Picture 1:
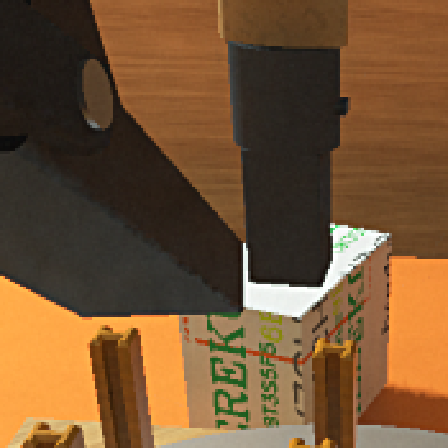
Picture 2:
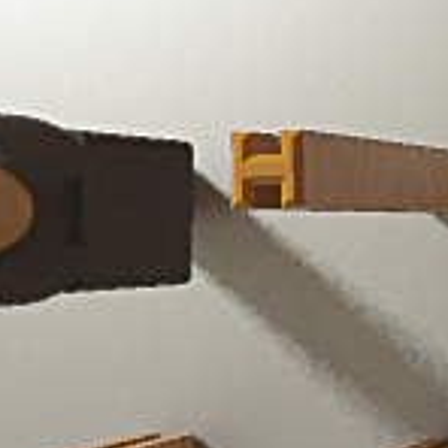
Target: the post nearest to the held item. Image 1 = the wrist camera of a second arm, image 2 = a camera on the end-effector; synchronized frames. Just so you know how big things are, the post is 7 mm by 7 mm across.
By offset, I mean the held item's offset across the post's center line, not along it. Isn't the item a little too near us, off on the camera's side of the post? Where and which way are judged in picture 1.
Yes
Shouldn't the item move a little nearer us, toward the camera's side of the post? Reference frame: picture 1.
No
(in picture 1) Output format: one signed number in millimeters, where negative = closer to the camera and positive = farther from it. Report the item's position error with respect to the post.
-2.9
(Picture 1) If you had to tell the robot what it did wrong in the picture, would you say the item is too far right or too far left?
I'd say it's too far left.
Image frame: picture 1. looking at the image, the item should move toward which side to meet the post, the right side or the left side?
the right side
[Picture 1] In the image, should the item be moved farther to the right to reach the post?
Yes
